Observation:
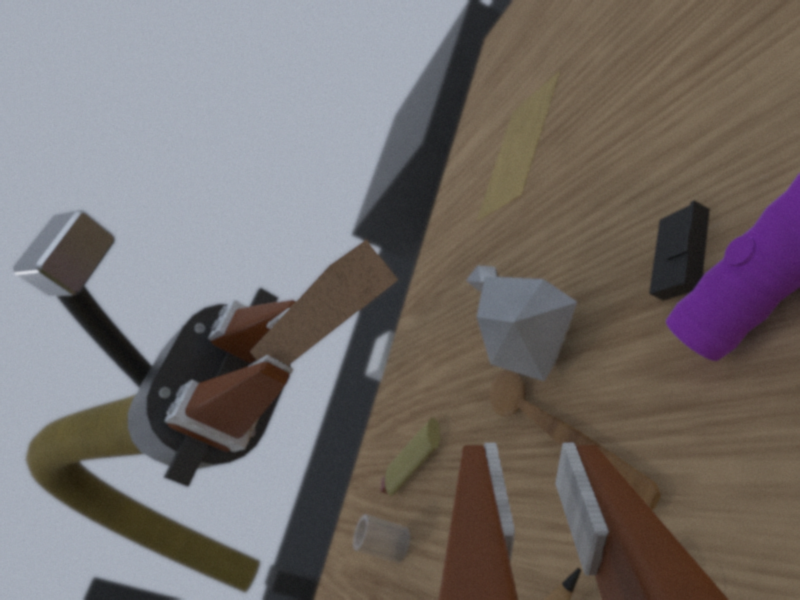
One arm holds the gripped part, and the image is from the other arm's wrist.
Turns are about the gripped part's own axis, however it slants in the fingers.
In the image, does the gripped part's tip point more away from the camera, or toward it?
toward
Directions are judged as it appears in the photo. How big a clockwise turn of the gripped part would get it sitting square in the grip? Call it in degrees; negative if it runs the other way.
-27
